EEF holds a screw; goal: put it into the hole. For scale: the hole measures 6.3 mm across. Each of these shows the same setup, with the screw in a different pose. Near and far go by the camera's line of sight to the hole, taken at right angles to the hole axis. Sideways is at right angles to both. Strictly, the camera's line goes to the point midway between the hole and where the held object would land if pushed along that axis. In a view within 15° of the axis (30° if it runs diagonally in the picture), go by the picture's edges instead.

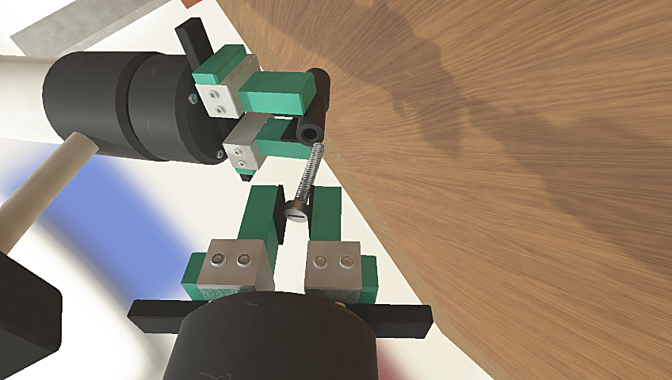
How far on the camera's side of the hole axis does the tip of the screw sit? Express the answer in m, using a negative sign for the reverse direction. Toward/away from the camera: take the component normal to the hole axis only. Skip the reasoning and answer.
-0.0052
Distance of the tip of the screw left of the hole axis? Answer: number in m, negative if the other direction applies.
-0.0048
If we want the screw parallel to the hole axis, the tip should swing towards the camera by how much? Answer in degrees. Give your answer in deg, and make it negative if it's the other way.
-9
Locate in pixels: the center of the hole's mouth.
(310, 135)
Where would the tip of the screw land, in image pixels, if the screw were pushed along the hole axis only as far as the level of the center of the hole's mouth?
(319, 145)
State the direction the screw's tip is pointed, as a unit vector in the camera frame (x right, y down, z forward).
[0.21, -0.79, 0.57]
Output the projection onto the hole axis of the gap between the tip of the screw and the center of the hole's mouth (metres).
0.0008 m

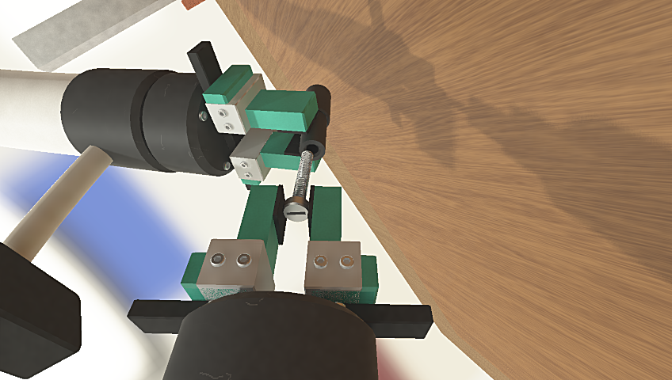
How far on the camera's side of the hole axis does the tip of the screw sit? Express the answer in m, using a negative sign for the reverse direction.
-0.0004
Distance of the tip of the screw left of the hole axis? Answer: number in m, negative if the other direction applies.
+0.0021
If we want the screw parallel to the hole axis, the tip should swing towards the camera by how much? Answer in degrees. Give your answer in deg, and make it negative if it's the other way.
+4
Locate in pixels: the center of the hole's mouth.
(312, 150)
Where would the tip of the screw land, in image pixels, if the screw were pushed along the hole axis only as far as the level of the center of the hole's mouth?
(308, 150)
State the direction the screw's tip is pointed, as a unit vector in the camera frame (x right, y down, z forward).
[0.05, -0.67, 0.74]
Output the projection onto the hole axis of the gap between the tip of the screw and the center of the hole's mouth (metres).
0.0033 m

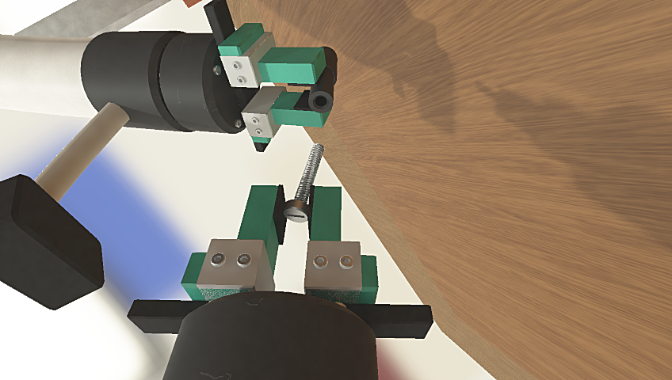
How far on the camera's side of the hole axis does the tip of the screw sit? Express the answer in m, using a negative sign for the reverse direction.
-0.0061
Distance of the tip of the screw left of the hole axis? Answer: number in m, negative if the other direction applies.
-0.0008
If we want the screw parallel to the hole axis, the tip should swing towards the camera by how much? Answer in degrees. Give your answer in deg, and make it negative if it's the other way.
-8
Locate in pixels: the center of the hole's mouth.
(320, 102)
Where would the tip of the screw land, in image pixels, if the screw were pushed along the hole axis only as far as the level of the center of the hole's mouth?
(321, 112)
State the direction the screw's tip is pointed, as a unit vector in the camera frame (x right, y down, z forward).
[0.21, -0.78, 0.59]
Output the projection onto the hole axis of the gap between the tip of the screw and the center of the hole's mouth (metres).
0.0299 m

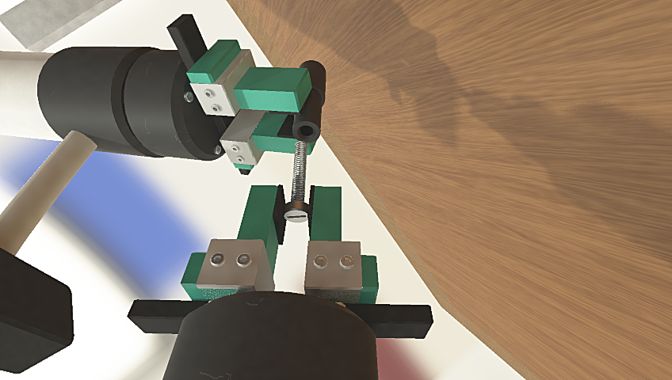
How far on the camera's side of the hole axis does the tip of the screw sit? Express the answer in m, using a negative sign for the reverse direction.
-0.0056
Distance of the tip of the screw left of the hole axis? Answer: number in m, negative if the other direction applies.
+0.0018
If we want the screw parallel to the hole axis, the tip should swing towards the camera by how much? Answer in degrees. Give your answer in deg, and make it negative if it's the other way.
-5
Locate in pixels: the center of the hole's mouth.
(306, 132)
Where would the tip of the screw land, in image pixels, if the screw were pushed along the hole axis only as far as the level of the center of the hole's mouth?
(301, 140)
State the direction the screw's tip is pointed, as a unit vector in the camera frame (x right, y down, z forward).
[-0.01, -0.82, 0.57]
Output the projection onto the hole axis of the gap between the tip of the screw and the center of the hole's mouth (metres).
0.0025 m

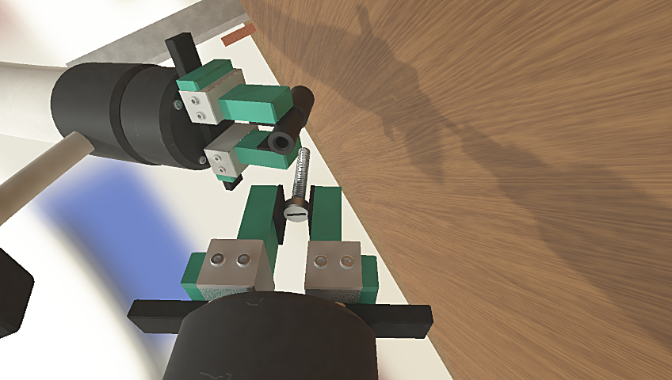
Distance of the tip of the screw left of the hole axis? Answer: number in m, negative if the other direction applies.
-0.0118
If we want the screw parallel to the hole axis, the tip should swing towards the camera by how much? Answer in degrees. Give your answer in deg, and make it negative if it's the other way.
-4
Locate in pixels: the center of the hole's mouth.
(281, 143)
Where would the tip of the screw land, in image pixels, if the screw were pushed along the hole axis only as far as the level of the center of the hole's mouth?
(304, 151)
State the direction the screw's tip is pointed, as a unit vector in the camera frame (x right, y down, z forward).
[0.02, -0.72, 0.69]
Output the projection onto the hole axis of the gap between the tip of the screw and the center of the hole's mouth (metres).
0.0005 m

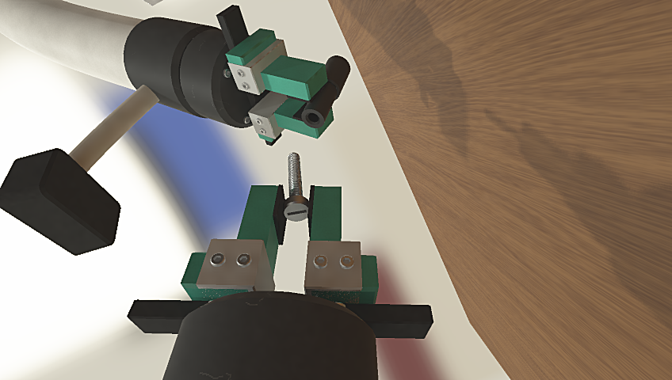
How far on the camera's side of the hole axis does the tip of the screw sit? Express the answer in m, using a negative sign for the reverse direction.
0.0000
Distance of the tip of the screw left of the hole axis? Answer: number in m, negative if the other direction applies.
0.0000
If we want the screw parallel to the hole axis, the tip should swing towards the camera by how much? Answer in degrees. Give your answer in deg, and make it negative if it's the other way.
+21
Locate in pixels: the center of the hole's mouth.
(312, 118)
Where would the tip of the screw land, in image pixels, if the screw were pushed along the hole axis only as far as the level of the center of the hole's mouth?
(312, 118)
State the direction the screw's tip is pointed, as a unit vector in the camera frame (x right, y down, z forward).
[-0.13, -0.64, 0.76]
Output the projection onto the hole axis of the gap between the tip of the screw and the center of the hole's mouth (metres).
0.0297 m

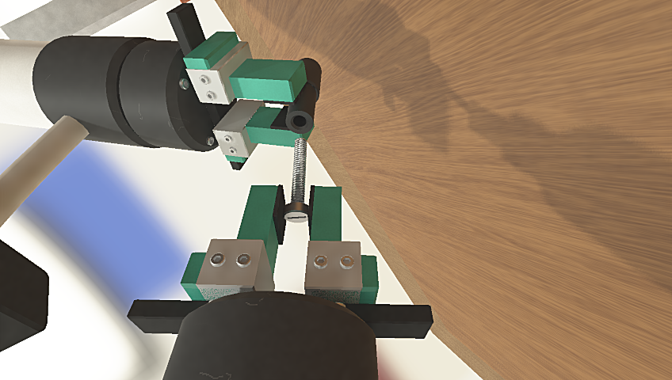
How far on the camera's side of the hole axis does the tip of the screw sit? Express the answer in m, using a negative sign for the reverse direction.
-0.0054
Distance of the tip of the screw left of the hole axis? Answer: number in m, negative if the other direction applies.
-0.0020
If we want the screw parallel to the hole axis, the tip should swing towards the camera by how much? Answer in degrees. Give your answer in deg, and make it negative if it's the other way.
-12
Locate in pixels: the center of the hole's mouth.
(299, 122)
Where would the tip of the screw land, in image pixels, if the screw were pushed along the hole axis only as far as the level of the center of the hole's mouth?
(302, 132)
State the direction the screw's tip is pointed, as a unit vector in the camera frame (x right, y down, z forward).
[-0.01, -0.86, 0.51]
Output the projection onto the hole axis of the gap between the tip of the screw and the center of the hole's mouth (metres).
0.0071 m

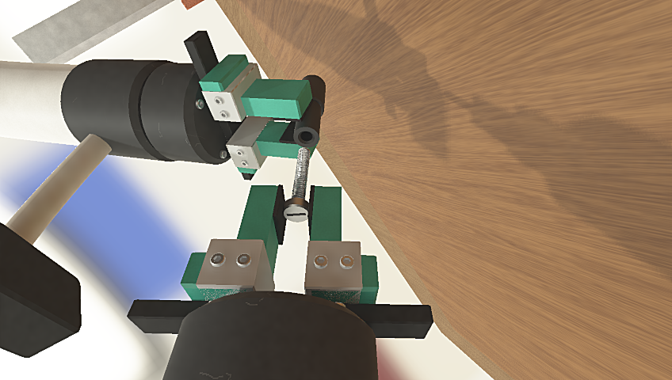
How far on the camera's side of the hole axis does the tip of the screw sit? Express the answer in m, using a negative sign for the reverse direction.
0.0000
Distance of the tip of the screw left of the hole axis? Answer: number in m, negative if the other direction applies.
0.0000
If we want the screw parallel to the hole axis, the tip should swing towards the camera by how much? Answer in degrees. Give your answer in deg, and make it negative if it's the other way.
0
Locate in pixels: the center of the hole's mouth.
(306, 137)
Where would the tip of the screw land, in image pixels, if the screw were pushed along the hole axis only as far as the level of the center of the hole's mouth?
(306, 137)
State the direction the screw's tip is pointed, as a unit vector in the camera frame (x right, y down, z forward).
[0.02, -0.72, 0.69]
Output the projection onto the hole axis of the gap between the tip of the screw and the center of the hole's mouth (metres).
0.0112 m
